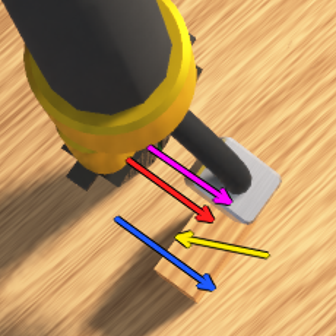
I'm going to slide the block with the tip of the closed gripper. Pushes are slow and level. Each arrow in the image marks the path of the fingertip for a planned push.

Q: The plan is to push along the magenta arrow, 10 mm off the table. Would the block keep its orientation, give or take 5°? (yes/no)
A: no
